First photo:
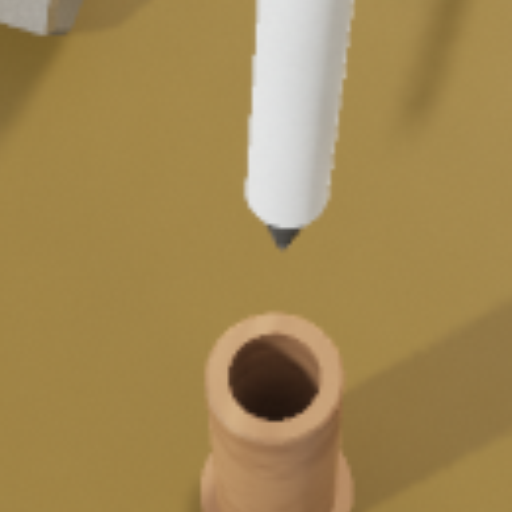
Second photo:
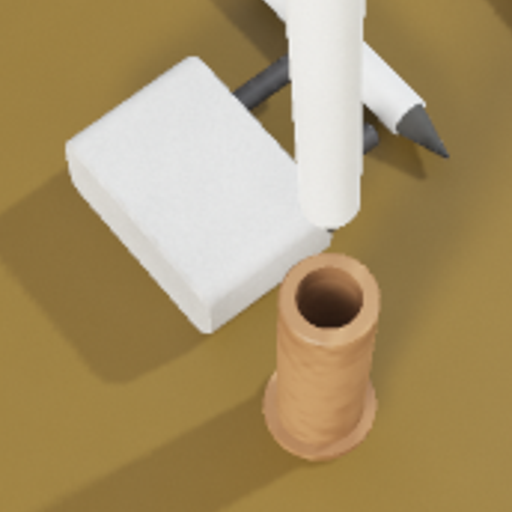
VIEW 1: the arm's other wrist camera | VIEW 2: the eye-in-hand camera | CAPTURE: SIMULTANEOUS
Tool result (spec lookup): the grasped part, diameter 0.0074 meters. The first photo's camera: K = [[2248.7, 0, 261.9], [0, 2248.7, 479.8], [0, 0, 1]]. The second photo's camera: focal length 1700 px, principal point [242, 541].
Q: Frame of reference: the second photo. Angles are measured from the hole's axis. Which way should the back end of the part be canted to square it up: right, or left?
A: It should be canted right.

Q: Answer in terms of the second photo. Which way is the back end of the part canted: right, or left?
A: It's canted left.

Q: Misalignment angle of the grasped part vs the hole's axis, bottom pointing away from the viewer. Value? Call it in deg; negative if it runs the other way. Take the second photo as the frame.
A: 6.3

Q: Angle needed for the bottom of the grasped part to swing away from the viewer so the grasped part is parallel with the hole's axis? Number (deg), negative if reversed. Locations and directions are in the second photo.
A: -6.3

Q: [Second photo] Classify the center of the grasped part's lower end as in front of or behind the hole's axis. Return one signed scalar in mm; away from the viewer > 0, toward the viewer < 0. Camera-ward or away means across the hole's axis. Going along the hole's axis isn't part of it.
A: -3.3

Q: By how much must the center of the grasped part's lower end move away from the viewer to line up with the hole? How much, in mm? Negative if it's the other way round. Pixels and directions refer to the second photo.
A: 3.3
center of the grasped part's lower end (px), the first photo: [282, 247]
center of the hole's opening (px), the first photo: [274, 377]
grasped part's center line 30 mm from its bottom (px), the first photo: [299, 68]
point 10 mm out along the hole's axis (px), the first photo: [274, 343]
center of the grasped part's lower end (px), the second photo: [330, 230]
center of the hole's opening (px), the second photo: [329, 297]
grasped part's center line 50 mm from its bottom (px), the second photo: [326, 44]
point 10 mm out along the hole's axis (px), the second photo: [332, 266]
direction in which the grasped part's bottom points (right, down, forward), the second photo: [0.06, 0.19, 0.98]
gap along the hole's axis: 27.0 mm
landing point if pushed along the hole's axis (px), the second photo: [323, 318]
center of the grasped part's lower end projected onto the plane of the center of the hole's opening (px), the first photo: [282, 348]

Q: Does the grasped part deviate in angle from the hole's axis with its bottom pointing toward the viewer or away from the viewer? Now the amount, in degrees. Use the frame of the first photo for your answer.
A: toward, 6.0°

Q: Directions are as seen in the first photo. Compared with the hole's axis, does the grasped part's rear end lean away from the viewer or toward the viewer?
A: away
